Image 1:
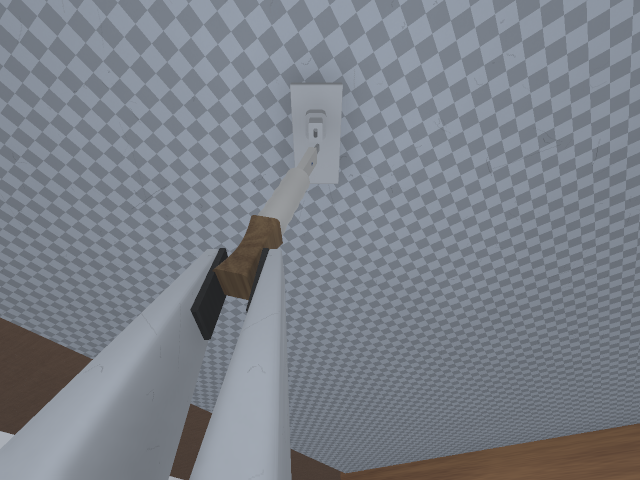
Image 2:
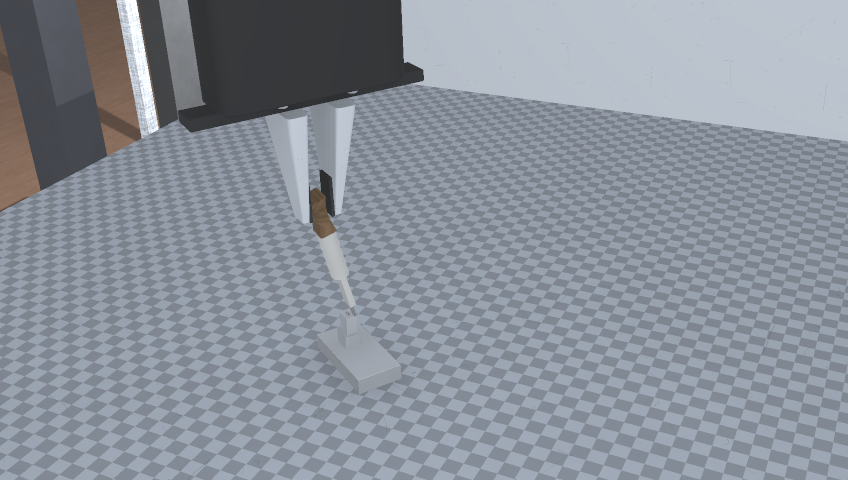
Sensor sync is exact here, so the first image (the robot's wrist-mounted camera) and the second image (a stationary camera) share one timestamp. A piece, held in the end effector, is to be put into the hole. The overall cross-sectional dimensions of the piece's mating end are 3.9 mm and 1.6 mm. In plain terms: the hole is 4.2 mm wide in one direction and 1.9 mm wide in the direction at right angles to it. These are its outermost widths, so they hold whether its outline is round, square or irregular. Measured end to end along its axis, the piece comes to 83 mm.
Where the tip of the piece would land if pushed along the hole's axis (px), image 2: [354, 317]
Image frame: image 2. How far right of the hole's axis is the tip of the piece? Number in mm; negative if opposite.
3.5
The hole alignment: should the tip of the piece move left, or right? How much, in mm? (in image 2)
3.5 mm left
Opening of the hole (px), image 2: [347, 313]
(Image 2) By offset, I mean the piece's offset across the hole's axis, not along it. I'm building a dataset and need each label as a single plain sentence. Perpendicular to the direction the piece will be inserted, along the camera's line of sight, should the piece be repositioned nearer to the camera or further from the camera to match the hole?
It should be repositioned further from the camera.
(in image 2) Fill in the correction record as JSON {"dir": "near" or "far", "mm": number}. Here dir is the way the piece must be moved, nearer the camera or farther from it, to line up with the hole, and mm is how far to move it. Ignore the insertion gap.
{"dir": "far", "mm": 4.5}
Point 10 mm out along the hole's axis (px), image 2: [346, 297]
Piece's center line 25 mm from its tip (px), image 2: [342, 282]
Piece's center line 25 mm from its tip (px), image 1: [302, 172]
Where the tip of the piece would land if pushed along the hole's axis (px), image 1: [318, 145]
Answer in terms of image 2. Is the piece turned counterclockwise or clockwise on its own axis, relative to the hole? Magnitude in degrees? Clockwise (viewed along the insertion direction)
Unclear from this view: somewhere between 12° clockwise and 16° counterclockwise. A closer look or another angle would help.
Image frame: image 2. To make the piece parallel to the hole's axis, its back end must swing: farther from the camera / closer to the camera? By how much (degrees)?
12° farther
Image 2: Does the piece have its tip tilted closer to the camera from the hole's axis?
No
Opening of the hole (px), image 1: [315, 133]
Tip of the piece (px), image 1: [318, 146]
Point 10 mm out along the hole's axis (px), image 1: [315, 139]
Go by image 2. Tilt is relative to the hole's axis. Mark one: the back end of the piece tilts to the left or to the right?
left
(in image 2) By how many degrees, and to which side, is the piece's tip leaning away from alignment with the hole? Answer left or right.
11 degrees, right
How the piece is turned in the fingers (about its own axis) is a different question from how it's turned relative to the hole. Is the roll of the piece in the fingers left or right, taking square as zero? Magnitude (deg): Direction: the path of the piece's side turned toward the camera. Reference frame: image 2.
Can't tell exactly from this view: probably between 22° left and 6° right. I'd look again from closer, or from another side.
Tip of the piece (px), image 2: [354, 315]
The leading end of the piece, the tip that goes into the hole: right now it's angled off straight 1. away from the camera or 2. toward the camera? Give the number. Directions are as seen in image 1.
2
